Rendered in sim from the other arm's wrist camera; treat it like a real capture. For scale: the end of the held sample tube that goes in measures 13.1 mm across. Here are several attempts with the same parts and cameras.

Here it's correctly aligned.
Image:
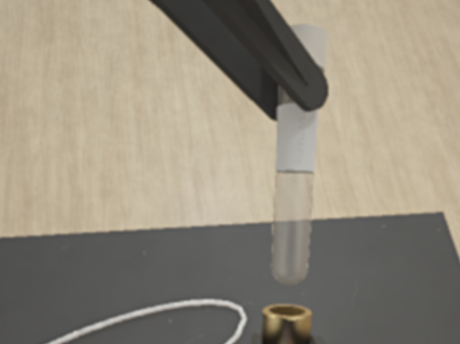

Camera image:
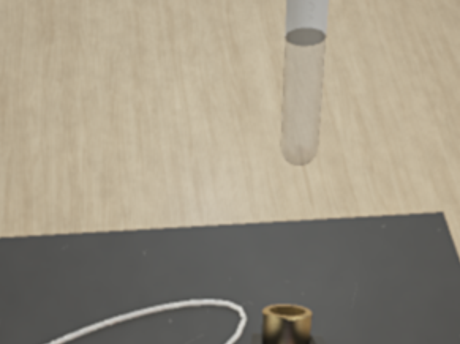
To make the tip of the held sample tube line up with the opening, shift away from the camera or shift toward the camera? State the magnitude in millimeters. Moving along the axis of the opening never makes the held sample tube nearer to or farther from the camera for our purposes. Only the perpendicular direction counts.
5 mm toward

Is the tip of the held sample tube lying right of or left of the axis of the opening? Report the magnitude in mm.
1 mm right

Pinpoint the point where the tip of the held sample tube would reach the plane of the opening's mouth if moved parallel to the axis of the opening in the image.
(290,307)

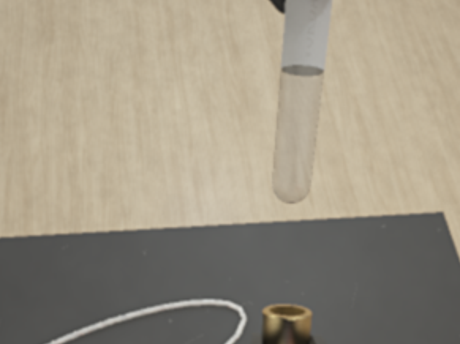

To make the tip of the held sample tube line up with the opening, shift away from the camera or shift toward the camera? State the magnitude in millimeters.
2 mm away

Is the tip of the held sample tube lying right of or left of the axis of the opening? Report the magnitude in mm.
1 mm left

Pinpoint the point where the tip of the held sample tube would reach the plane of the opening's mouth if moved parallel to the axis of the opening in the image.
(284,312)

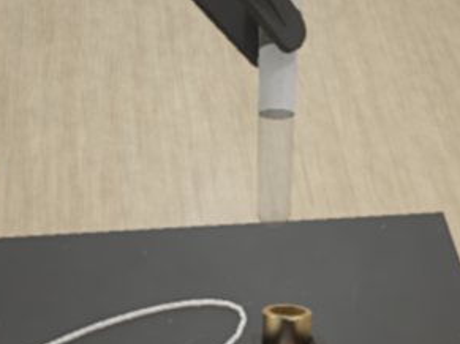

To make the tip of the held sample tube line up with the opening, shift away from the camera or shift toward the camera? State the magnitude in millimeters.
9 mm toward

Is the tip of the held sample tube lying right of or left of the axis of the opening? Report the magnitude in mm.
7 mm left

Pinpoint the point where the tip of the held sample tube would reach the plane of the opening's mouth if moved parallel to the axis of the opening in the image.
(270,304)

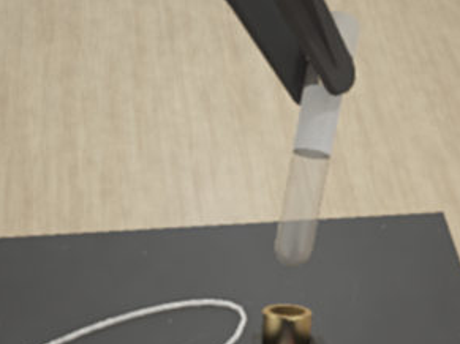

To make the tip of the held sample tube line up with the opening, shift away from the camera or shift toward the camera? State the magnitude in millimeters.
0 mm

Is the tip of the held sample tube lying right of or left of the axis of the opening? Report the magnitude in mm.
0 mm

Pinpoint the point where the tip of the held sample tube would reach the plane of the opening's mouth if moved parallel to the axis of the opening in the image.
(287,310)

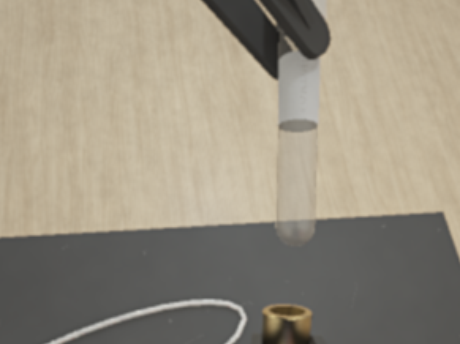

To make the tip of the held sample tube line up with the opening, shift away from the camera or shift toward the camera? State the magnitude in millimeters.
4 mm away

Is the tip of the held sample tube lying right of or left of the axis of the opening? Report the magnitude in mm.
1 mm right

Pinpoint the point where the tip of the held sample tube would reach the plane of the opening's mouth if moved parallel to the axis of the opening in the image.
(291,314)

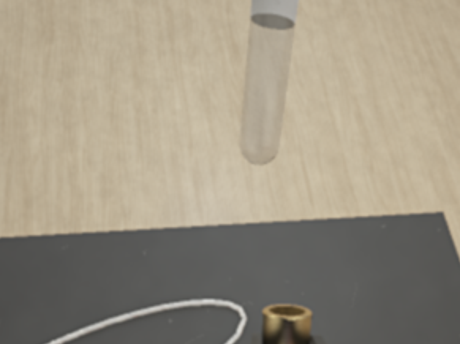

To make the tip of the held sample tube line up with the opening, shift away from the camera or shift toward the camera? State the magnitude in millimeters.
3 mm away

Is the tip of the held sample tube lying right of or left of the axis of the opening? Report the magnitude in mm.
13 mm left

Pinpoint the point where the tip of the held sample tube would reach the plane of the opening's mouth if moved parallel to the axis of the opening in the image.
(252,311)
